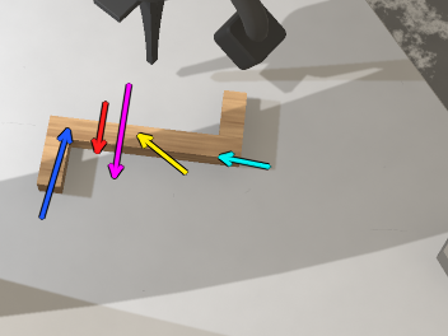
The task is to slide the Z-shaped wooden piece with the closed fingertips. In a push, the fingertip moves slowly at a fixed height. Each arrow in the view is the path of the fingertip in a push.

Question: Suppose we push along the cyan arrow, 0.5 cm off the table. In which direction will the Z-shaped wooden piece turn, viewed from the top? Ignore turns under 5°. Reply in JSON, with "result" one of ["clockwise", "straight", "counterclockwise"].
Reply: {"result": "straight"}
